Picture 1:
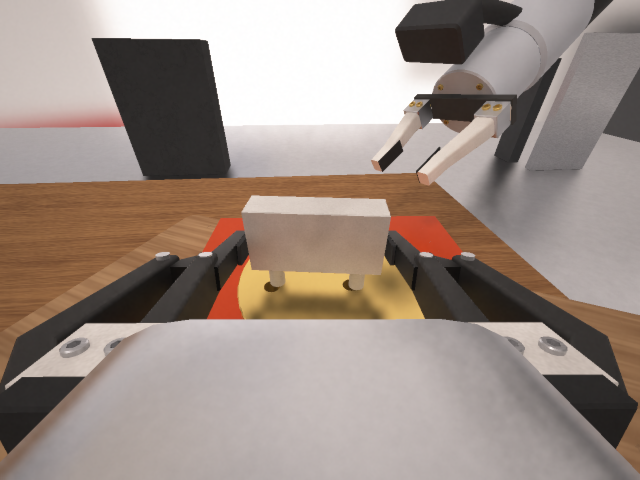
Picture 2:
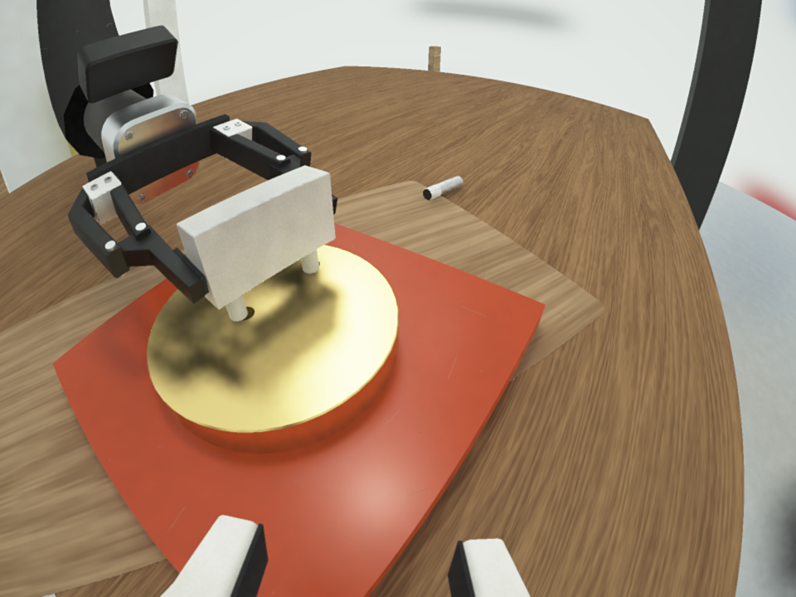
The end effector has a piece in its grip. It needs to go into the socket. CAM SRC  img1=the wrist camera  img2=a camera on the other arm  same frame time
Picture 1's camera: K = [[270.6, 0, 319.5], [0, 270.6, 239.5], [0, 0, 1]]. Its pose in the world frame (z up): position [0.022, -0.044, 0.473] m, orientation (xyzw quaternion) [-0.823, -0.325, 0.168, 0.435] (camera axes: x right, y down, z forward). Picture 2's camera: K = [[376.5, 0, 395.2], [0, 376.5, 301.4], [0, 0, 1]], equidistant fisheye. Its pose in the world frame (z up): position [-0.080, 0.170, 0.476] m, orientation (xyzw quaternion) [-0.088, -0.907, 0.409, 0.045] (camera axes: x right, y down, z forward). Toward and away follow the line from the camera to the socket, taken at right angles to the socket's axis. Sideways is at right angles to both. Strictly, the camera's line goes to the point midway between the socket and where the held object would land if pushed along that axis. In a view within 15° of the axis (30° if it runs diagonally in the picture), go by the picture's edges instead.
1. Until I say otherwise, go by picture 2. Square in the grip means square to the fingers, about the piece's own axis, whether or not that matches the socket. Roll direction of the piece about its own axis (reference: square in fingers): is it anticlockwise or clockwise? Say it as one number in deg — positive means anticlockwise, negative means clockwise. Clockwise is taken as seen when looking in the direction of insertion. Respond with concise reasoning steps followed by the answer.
Across its leading end, its midline runs from (231, 320) to (317, 265)
Square in the fingers, that would run from (233, 322) to (315, 264)
So it's rolled about 4° clockwise
=> -4
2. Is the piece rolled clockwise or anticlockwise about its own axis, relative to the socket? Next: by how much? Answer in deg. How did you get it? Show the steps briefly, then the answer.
Across its leading end, its midline runs from (231, 320) to (317, 265)
Matched to the socket, that would run from (234, 322) to (314, 263)
So it's rolled about 5° clockwise
=> 5° clockwise
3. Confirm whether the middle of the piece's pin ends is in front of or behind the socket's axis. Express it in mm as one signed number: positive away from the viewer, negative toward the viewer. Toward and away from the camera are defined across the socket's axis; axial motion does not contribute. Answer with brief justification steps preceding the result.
Picture 2: leading end at (276, 291), socket at (279, 287)
Picture 1: leading end at (316, 284), socket at (311, 285)
Let g be the gap along the axis, d the offset away from picture 2's camera, and s the offset to the right in picture 2
s ≈ -1.8 mm
In picture 2 it looks -1.3 mm out along the axis: 0.8 g + 0.61 d = -1.3
In picture 1 it looks 0.8 mm out along the axis: 0.72 g - 0.57 d + 0.39 s = 0.8
Solving: g = 0.2 mm, d = -2.4 mm
=> -2.4
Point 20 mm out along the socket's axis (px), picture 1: (311, 256)
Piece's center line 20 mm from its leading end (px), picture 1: (316, 255)
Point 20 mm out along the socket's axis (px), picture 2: (271, 251)
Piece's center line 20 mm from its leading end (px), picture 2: (268, 254)
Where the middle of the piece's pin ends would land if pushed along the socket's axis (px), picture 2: (276, 291)
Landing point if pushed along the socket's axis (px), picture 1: (316, 284)
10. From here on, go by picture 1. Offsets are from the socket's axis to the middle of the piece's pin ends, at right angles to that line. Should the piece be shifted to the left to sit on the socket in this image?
Yes
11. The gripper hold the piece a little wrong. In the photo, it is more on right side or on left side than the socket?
Right side
